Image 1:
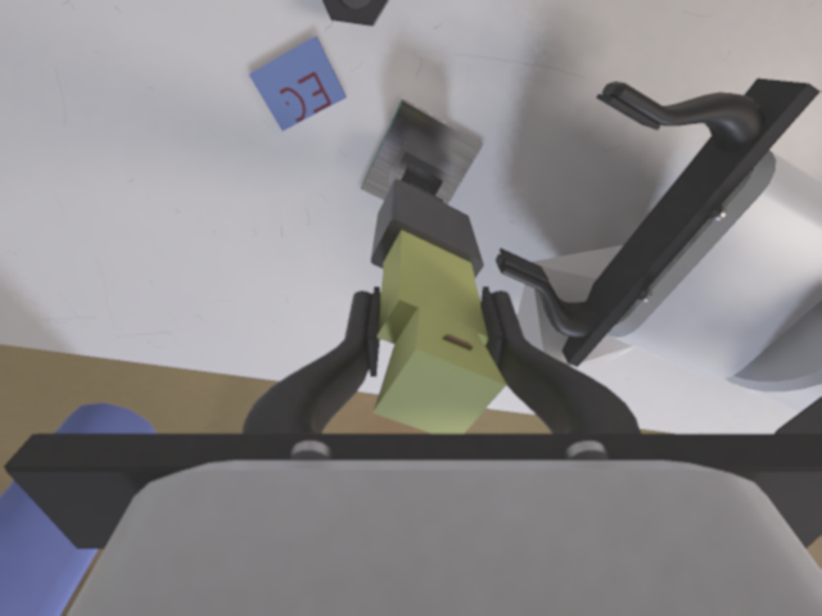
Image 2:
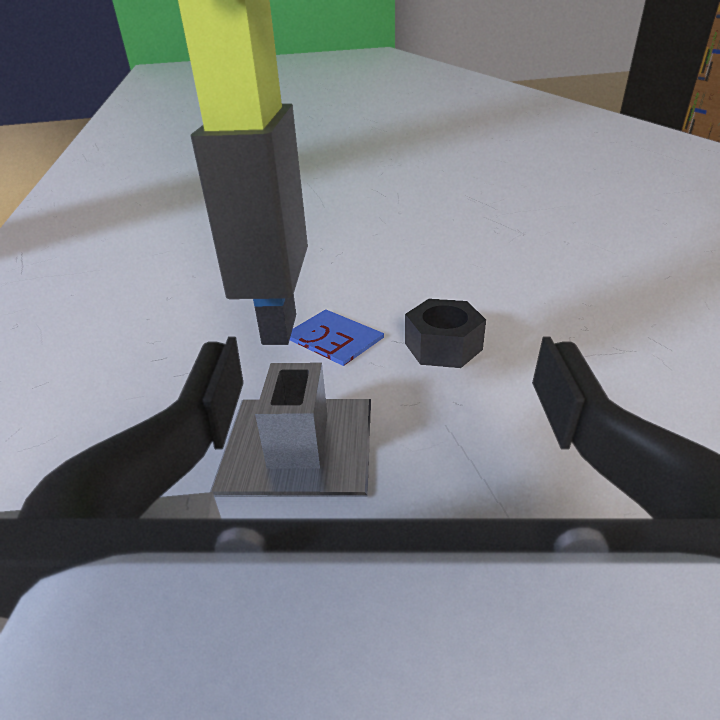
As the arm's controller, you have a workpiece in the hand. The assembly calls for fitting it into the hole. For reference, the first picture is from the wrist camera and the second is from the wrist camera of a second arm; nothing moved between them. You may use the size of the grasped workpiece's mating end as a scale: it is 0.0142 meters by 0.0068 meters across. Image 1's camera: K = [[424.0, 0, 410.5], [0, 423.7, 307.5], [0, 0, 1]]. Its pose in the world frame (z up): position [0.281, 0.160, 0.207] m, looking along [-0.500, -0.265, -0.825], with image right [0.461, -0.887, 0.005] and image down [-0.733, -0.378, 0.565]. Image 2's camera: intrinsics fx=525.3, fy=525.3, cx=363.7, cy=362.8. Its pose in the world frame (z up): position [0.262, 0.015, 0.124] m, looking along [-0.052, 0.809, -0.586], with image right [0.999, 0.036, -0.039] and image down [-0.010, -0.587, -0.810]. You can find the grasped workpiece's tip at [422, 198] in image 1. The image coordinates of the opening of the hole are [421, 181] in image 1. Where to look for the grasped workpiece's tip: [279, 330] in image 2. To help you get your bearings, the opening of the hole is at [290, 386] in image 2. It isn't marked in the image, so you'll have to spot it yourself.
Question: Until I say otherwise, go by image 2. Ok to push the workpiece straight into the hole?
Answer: Yes. It's lined up and straight, so push it straight in.

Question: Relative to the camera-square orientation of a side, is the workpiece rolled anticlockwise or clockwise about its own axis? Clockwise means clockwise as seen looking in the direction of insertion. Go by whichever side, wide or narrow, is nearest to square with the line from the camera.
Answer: clockwise

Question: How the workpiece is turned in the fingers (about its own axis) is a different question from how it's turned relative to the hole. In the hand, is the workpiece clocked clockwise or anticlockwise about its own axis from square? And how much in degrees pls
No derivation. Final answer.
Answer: clockwise, 27 degrees
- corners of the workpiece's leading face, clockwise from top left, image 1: [410, 182], [442, 199], [433, 213], [402, 198]
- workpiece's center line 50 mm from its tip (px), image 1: [427, 261]
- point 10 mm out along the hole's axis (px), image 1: [422, 189]
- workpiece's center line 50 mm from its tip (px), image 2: [247, 123]
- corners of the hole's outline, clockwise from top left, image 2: [279, 369], [309, 369], [302, 405], [269, 405]
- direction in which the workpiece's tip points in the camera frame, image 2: [0.04, 0.81, 0.59]
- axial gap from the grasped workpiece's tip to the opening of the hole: 18.7 mm
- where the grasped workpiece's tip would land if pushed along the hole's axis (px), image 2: [288, 386]
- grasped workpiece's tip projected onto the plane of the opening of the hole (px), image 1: [421, 182]
